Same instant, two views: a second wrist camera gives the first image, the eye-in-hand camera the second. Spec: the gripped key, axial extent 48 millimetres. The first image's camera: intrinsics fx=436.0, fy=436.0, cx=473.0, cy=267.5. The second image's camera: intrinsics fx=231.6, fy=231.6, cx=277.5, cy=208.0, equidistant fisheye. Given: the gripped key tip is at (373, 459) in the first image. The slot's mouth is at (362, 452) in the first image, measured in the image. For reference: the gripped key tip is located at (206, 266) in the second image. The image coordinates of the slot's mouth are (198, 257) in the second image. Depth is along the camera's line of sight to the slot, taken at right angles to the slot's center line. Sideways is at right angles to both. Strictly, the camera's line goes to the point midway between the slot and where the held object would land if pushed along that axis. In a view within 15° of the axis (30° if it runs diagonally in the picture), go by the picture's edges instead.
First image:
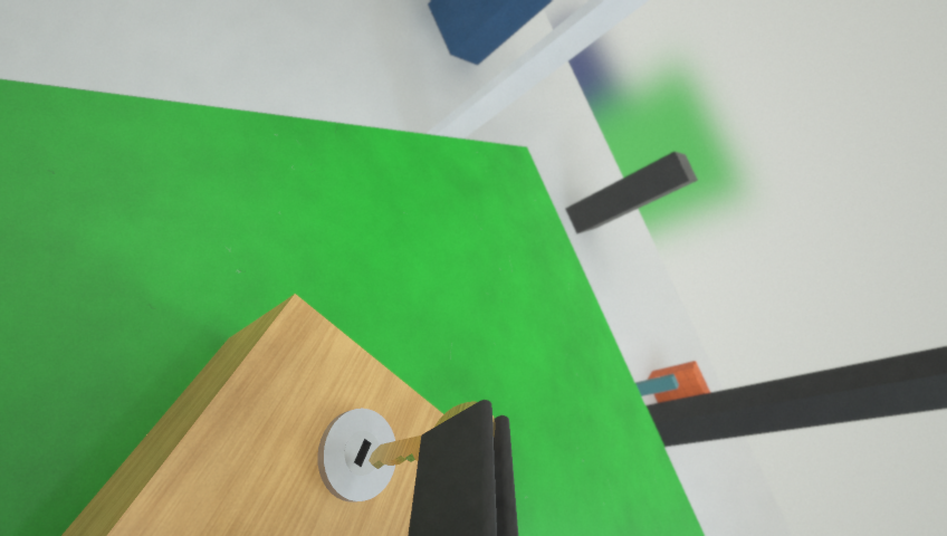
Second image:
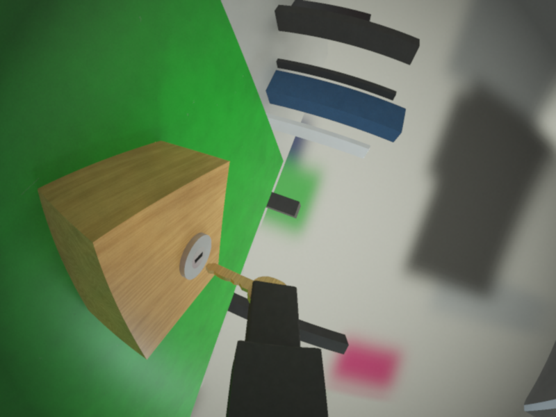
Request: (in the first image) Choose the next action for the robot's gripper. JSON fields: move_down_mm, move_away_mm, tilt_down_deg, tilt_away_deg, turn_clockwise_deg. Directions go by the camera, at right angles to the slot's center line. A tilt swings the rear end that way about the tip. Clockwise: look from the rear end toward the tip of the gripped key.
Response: {"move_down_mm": -2.5, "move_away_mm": 1.6, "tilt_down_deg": 0, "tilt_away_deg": 0, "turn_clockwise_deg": 0}
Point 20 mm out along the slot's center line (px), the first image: (402, 444)
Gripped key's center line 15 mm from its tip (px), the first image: (404, 452)
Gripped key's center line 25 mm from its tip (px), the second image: (248, 285)
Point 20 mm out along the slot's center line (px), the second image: (229, 272)
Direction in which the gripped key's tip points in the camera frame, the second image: [-0.93, -0.34, 0.17]
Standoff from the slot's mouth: 7 mm
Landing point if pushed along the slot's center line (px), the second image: (195, 260)
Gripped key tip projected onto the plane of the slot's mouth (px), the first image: (359, 461)
